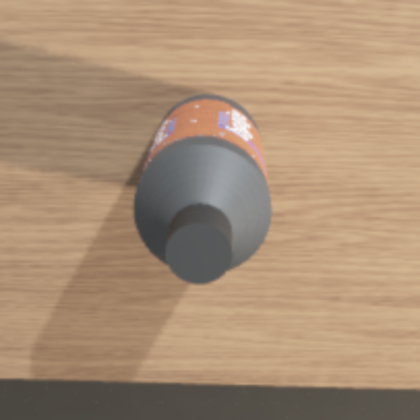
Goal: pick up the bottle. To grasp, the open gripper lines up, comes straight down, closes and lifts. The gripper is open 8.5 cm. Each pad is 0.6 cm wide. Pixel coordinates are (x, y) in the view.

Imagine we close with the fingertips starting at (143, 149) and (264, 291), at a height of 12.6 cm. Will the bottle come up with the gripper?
Yes.
